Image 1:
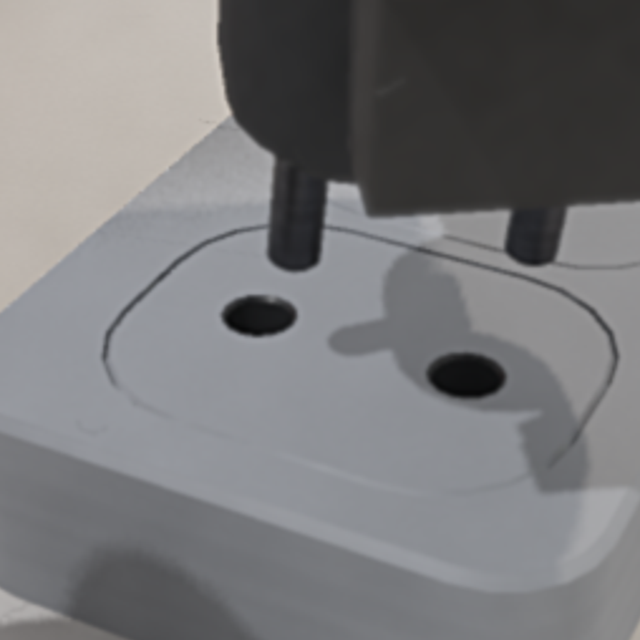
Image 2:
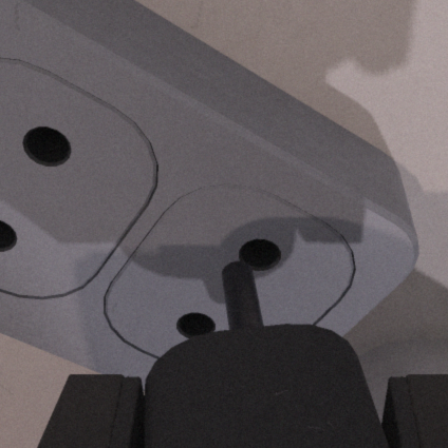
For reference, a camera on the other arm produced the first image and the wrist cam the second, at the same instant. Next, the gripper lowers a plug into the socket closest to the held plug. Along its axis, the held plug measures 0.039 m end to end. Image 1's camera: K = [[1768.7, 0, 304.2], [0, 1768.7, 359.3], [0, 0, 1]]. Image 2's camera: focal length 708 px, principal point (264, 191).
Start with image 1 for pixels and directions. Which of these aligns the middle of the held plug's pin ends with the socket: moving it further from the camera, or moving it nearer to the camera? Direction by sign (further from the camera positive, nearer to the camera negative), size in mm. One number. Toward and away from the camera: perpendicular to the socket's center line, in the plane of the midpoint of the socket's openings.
+1.6
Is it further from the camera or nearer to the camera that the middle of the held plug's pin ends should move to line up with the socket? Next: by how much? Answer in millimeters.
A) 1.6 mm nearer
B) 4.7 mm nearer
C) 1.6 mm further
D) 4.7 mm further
C
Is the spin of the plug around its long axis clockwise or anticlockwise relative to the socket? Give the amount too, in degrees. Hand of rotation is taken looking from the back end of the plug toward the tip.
34° anticlockwise
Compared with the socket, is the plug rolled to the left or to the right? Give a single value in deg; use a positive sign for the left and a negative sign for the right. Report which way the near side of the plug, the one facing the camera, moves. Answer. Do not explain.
-34
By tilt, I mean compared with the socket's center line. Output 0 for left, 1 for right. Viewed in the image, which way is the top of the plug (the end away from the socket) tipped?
1
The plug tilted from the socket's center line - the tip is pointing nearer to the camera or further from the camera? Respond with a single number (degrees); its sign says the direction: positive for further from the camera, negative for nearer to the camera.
+8
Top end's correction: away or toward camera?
away
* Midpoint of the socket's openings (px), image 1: (360, 344)
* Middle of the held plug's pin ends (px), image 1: (412, 256)
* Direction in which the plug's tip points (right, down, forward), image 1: [-0.07, 0.73, 0.68]
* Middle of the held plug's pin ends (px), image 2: (238, 321)
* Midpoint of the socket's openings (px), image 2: (226, 292)
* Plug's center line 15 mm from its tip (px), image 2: (251, 402)
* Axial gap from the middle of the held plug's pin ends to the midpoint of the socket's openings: 9.8 mm
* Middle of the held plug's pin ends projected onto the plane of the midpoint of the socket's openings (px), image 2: (240, 275)
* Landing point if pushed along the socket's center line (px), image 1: (408, 357)
